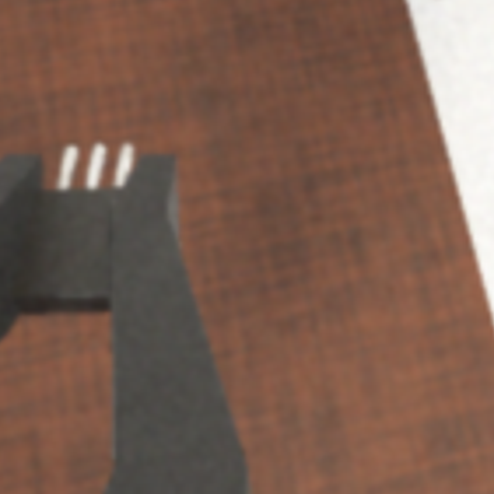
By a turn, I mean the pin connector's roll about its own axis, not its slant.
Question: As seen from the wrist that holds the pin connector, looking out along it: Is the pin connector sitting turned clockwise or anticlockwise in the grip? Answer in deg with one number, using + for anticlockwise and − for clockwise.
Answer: 5
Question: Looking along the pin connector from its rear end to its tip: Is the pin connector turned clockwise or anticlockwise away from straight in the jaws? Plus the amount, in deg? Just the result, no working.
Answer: Anticlockwise, 5 degrees
